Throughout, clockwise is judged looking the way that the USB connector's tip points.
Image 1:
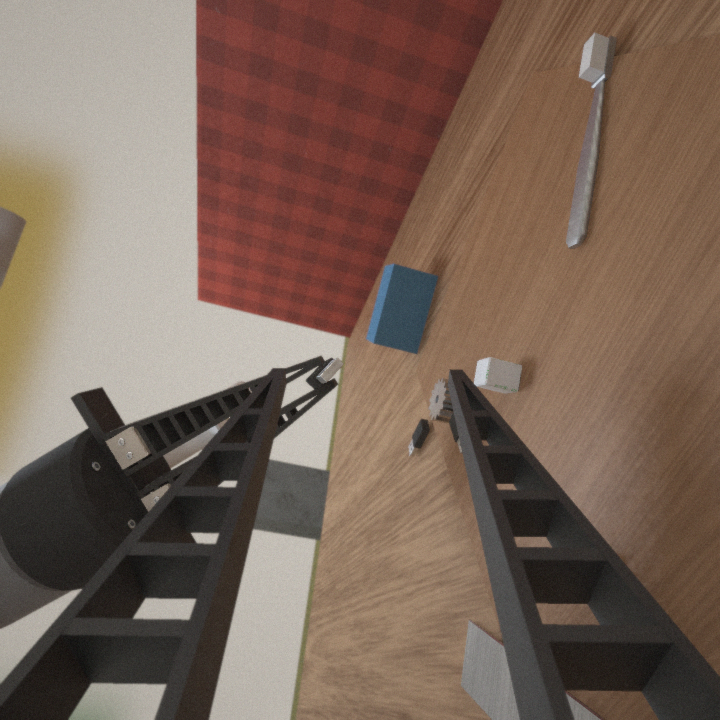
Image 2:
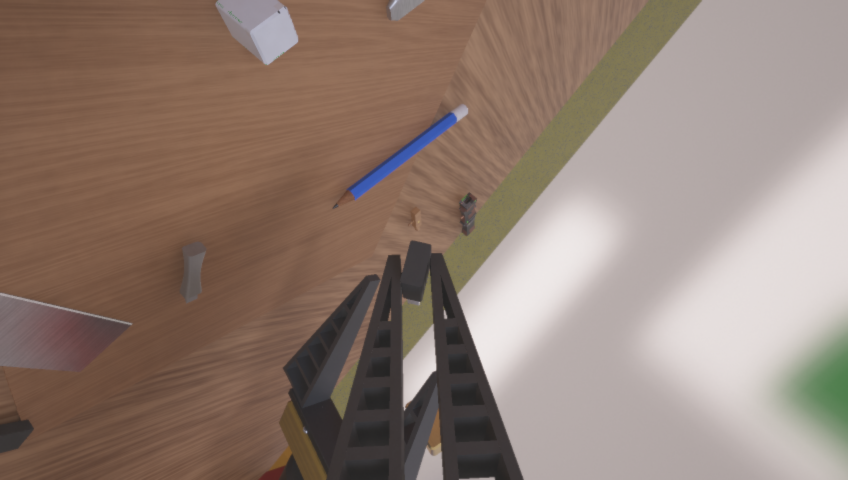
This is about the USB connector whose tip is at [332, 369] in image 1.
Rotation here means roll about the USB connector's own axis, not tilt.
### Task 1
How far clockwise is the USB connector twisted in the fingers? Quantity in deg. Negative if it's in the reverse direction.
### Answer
15.8
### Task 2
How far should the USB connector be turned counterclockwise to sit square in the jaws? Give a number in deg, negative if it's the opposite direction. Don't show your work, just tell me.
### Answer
15.8
